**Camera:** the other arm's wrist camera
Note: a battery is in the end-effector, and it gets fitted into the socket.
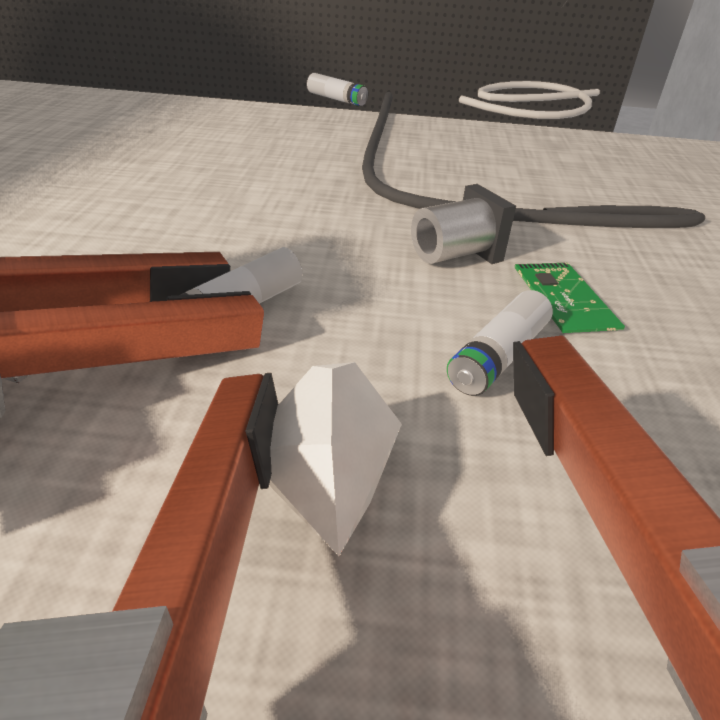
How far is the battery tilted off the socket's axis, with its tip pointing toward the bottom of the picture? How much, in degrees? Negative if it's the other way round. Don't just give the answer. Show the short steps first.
Tip at [291, 265]
20 mm back along its center line: [245, 287]
If it were straight, that would be at [239, 276]
The difference has a component of 12.0 px toward the bottom of the picture
At about 2.89 px/mm, that's 12.0 / 2.89 = 4.2 mm
Its rear end leans asin(4.2 / 20) = 12° that way, so its tip points toward the top of the picture
Final answer: -12

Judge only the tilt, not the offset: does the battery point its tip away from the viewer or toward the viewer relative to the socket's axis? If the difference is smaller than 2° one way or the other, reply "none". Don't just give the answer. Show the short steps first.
If it were straight, the battery would be seen about 70° from end-on
It's seen about 62° from end-on
Its rear end leans 70 - 62 = 8° toward the viewer, so its tip points away from the viewer
Final answer: away

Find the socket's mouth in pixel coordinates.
[426, 236]

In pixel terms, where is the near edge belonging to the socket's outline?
[436, 234]

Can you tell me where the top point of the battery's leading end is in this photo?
[283, 246]

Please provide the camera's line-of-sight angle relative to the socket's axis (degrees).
56°

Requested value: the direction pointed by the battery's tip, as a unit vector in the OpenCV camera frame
[0.73, -0.47, 0.49]

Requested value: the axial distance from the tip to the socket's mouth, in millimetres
59.6 mm

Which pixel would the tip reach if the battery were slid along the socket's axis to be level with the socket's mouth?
[424, 235]
